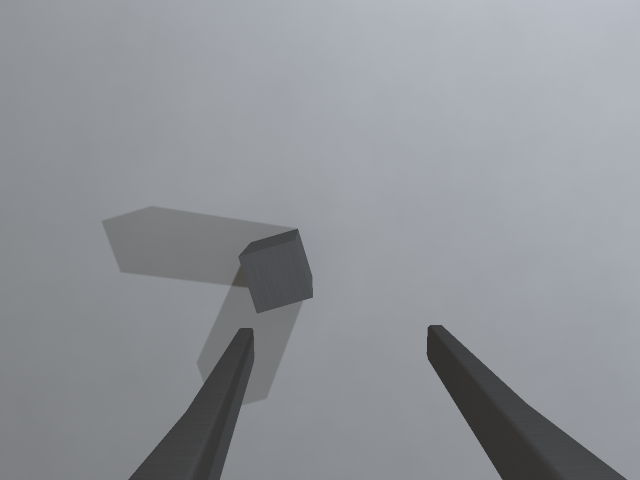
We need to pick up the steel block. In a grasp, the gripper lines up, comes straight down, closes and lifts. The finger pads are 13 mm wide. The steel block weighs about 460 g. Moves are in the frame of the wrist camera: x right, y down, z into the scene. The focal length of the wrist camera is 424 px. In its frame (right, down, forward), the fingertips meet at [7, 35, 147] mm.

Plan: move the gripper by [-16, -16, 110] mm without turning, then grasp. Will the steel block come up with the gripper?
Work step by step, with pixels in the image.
Open fingertips: [255, 272] and [354, 271]
Their height above the table: 35 mm
Way in: a finger hits the steel block at [250, 270].
Answer: No.

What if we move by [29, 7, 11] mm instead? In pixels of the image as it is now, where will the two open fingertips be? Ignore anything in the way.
[336, 355] and [496, 353]

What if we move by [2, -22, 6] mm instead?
[262, 280] and [429, 277]

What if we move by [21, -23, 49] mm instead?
[316, 268] and [446, 266]

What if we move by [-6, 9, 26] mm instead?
[249, 351] and [396, 348]

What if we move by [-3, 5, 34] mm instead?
[260, 336] and [401, 333]

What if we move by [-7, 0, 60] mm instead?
[258, 313] and [381, 311]

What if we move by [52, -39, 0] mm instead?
[405, 230] and [577, 228]

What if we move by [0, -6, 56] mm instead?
[272, 302] and [397, 300]
